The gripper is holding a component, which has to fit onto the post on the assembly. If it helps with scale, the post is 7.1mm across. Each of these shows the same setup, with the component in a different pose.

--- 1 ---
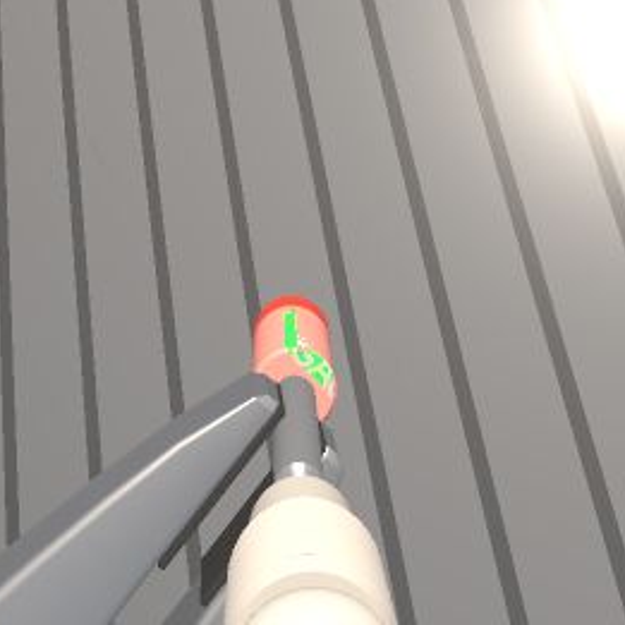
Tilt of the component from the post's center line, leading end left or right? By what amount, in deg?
Left, 1°
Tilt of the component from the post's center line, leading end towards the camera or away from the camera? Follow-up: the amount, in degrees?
Away, 8°

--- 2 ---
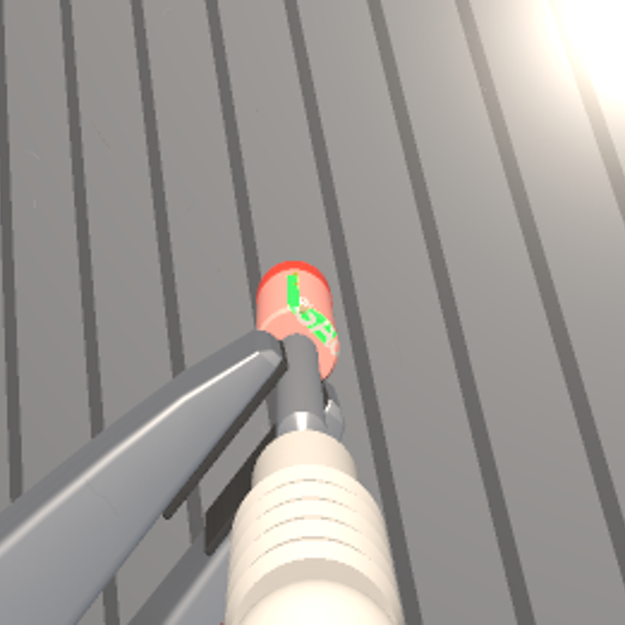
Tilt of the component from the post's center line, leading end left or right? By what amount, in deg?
0°
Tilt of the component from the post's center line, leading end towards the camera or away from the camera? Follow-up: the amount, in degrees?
Towards, 1°
